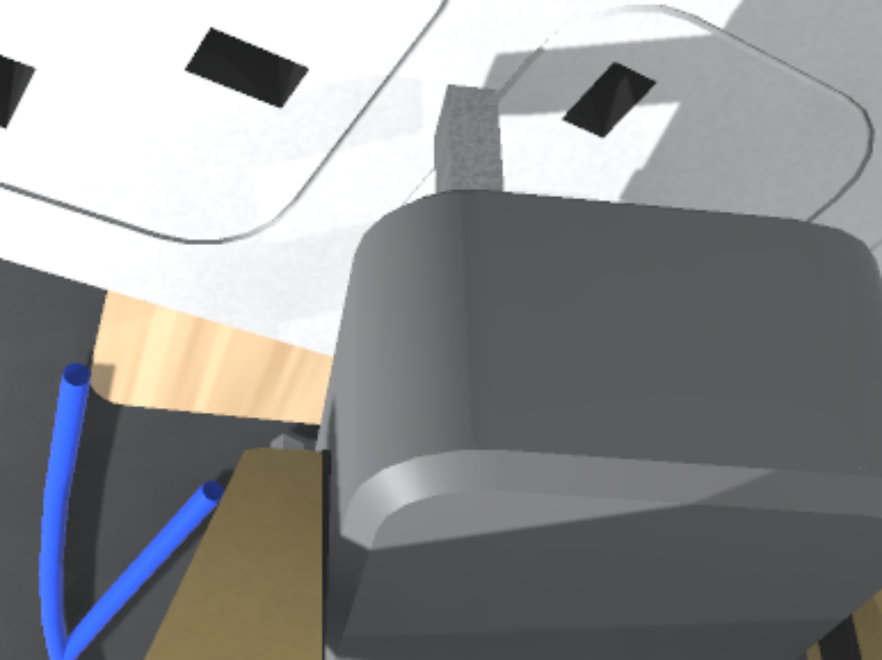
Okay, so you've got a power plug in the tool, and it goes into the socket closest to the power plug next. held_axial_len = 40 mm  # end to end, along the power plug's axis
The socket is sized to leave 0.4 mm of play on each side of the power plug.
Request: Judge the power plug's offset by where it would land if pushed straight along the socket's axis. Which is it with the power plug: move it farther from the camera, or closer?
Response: Move it farther from the camera, 6 mm.
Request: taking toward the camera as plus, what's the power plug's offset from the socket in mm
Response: +6 mm
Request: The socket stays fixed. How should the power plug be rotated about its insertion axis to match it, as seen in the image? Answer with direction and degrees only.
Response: clockwise 24 degrees
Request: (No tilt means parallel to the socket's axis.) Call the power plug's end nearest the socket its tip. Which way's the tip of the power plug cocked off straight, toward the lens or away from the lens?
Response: Toward
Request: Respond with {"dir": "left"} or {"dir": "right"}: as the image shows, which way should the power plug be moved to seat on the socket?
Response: {"dir": "right"}
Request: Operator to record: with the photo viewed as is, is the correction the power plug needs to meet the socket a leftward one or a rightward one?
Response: Rightward
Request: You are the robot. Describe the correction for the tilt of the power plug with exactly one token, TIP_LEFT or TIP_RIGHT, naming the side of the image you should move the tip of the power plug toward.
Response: TIP_LEFT
